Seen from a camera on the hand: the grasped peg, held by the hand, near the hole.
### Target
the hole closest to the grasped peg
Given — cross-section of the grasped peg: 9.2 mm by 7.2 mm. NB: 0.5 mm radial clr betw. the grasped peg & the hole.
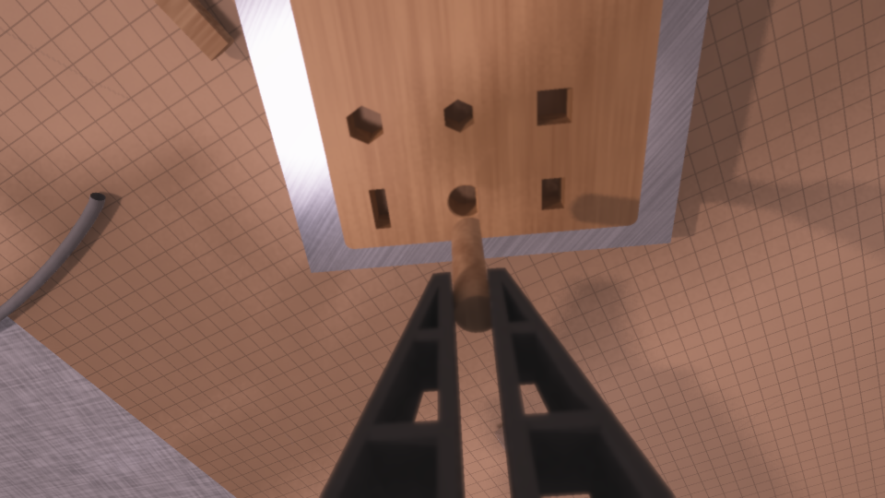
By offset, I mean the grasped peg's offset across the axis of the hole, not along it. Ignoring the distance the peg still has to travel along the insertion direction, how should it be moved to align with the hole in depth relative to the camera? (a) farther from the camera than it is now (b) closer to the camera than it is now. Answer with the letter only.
a
